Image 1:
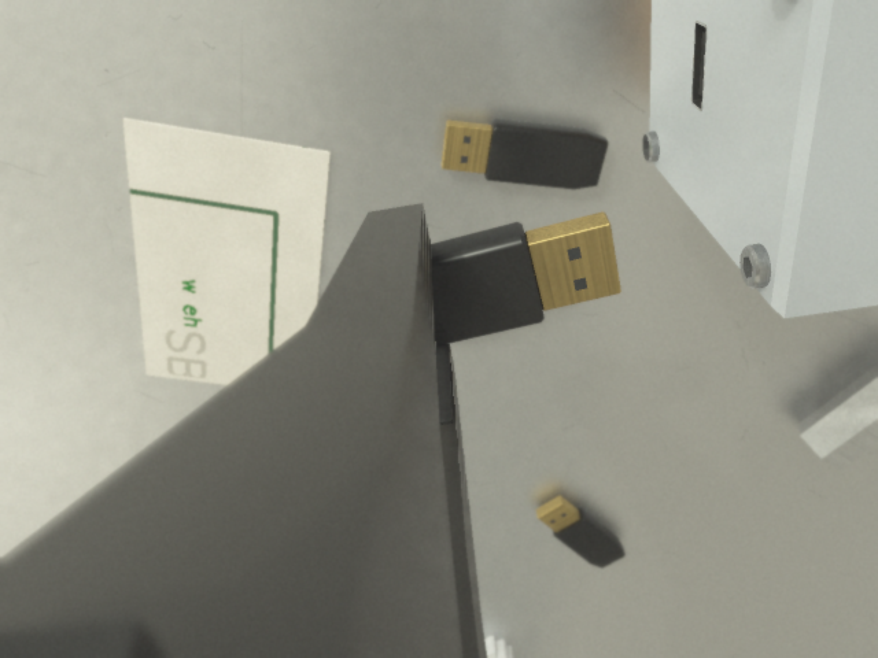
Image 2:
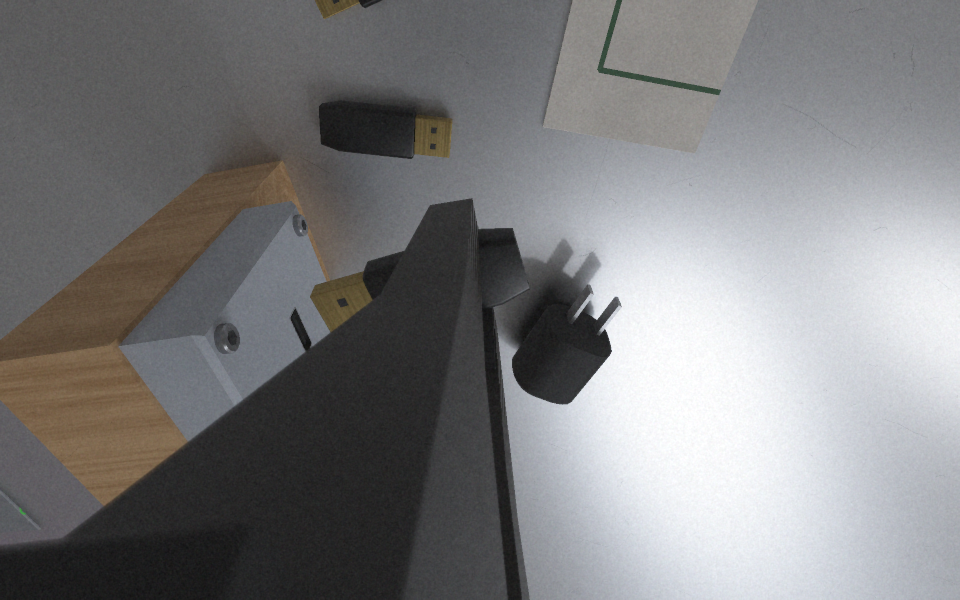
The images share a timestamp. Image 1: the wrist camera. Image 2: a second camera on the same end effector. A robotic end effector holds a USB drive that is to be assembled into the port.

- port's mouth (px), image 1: [698, 66]
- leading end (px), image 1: [613, 252]
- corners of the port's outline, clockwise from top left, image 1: [695, 22], [706, 27], [701, 110], [691, 102]
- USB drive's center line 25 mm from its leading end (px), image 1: [450, 292]
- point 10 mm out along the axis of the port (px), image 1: [634, 78]
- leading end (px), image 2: [324, 313]
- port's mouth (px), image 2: [301, 331]
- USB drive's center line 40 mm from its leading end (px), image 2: [509, 262]
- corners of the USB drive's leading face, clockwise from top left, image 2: [314, 284], [339, 328], [335, 341], [308, 296]
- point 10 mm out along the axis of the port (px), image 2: [337, 326]
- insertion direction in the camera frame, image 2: [-0.99, 0.14, 0.09]
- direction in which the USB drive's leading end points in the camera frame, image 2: [-0.96, 0.26, 0.13]
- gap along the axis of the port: 18.7 mm
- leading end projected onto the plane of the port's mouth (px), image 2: [240, 326]
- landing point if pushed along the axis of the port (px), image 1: [743, 232]
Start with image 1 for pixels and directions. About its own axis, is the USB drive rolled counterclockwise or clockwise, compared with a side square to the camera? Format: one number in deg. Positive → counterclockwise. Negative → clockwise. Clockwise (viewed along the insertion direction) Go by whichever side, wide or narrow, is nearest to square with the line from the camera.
-30
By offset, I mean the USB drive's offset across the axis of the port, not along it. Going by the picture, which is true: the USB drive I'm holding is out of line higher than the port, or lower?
lower
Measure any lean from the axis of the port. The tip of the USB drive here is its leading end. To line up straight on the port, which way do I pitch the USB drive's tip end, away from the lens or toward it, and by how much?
Away from the lens, 4°
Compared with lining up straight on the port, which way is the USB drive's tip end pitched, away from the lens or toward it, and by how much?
Toward the lens, 4°
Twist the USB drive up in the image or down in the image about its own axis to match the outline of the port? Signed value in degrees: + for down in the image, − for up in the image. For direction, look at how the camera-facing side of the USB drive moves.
0
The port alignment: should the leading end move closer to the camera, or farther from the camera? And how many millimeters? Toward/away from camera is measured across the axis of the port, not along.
farther, 13.4 mm
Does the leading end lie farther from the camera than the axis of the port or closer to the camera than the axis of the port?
closer
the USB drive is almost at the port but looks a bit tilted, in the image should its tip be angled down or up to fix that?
its tip should be angled down.
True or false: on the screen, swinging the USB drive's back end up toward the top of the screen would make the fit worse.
False
